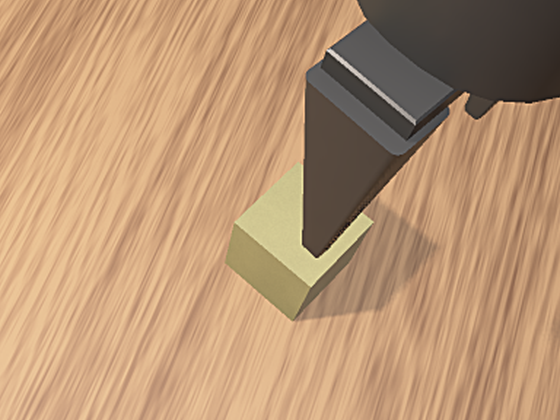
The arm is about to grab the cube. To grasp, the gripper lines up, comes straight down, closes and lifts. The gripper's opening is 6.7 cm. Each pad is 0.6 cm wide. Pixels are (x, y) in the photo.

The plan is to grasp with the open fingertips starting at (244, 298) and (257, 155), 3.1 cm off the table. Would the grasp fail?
Yes.
